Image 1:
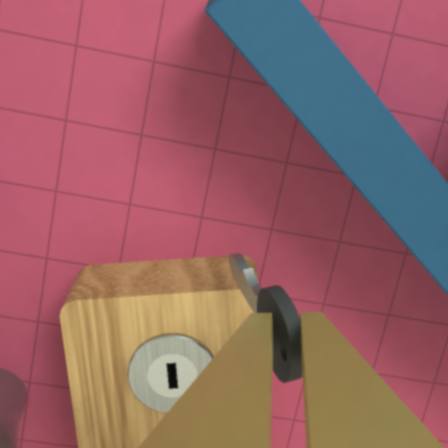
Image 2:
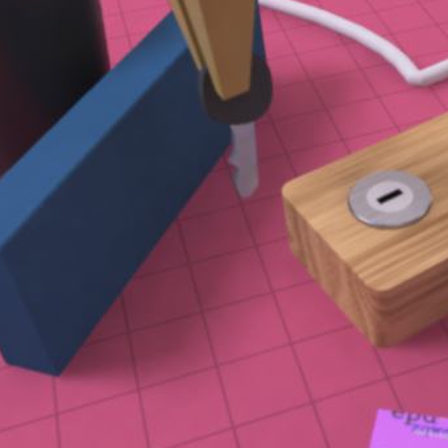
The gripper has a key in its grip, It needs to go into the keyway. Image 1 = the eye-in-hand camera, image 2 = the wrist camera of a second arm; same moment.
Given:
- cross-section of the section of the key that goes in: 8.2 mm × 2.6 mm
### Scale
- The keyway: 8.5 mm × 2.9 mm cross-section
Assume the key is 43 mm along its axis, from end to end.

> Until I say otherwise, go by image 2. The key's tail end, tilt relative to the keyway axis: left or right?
Right

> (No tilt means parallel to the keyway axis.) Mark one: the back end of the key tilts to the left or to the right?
right

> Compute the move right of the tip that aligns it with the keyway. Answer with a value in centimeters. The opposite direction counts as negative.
4.3

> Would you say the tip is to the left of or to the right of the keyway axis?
Left

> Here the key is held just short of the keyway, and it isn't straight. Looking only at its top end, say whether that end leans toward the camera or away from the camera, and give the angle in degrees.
Away from the camera, 22°

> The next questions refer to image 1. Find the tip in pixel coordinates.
(233, 257)

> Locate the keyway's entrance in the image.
(172, 375)

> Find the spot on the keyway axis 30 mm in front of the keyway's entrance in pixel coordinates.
(164, 440)

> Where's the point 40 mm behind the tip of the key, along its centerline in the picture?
(293, 354)

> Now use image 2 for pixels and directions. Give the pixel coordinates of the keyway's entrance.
(389, 196)

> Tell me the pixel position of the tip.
(244, 196)

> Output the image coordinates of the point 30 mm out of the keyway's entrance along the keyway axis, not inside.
(386, 116)

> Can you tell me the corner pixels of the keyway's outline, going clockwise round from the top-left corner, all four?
(375, 199), (398, 188), (404, 193), (380, 204)

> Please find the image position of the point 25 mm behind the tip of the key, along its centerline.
(238, 112)

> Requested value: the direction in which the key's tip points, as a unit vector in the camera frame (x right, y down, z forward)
[0.01, 0.95, 0.32]

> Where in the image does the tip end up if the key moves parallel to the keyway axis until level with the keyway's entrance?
(247, 211)

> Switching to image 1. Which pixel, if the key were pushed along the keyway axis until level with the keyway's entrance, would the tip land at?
(233, 248)
